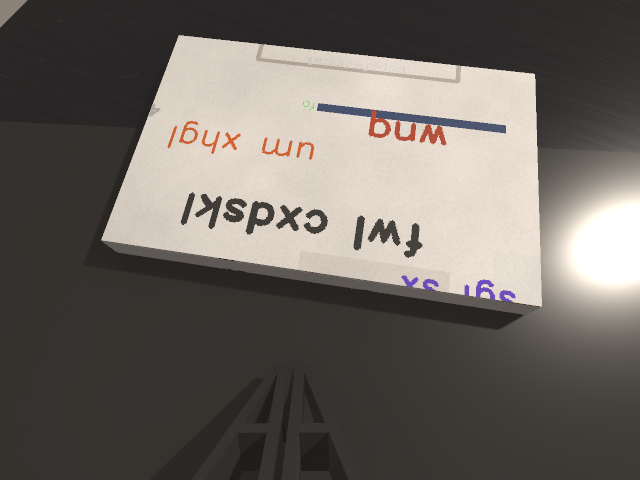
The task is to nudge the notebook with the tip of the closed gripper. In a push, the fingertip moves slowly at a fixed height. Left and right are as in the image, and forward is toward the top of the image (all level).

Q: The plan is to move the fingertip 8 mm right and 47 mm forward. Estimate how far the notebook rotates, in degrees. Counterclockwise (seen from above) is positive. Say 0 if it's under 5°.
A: 0
